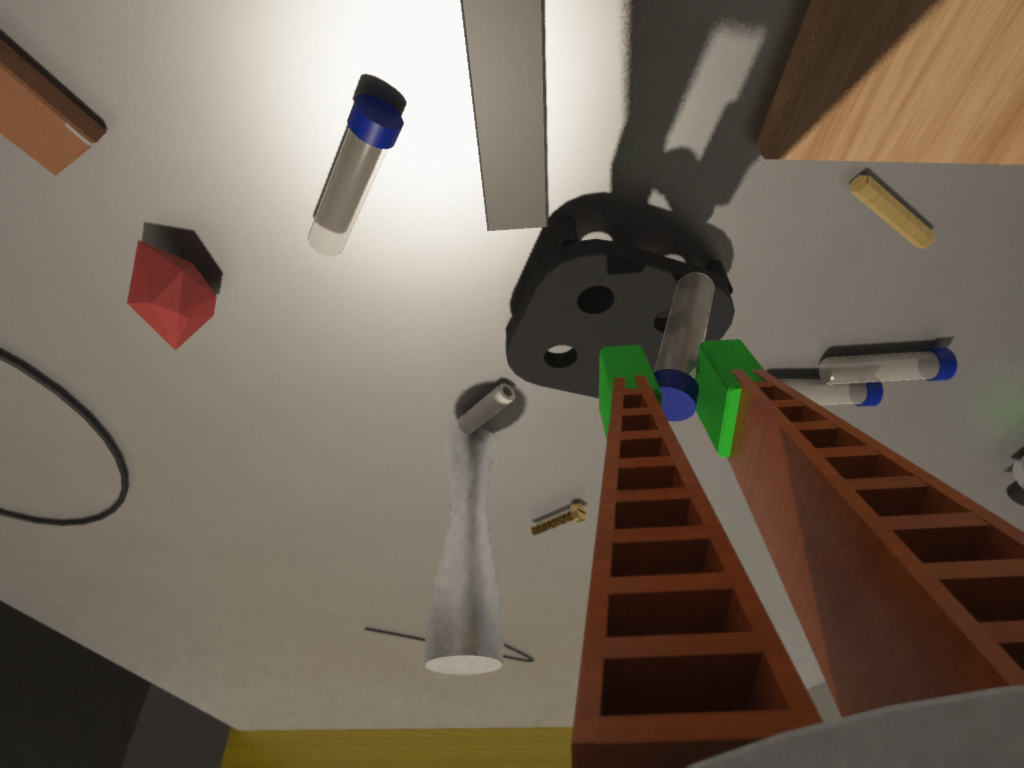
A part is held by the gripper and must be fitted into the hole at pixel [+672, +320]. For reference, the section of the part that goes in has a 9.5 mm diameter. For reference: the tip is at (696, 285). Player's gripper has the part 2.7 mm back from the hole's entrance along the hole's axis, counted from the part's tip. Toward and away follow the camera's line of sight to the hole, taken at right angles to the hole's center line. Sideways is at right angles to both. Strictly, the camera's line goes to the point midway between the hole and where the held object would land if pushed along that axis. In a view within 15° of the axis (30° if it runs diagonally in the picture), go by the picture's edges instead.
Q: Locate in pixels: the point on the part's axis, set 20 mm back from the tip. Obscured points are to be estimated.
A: (683, 338)
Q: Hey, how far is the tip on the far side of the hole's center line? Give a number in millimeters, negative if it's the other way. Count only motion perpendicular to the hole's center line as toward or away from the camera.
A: -12
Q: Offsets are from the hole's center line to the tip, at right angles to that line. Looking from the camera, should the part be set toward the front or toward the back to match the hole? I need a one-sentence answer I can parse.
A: It should be set toward the back.
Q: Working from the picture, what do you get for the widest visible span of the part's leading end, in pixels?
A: 34 px
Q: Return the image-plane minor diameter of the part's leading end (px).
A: 26 px
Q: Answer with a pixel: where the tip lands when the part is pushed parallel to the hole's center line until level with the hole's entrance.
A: (693, 278)
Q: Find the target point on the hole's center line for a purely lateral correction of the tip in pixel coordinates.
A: (674, 327)
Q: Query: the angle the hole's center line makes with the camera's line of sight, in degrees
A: 46.4°
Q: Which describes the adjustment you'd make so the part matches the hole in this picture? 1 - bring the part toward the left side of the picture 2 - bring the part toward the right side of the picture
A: 1
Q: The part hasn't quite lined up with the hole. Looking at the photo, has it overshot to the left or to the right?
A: It has overshot to the right.
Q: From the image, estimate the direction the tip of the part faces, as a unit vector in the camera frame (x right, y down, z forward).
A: [0.34, -0.73, 0.59]
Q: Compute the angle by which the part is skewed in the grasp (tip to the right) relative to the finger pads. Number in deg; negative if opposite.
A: 21.3
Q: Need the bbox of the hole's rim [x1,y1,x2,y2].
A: [653, 307, 690, 333]
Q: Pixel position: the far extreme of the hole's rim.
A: (676, 331)
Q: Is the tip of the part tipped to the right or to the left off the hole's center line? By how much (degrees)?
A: right, 19.5°
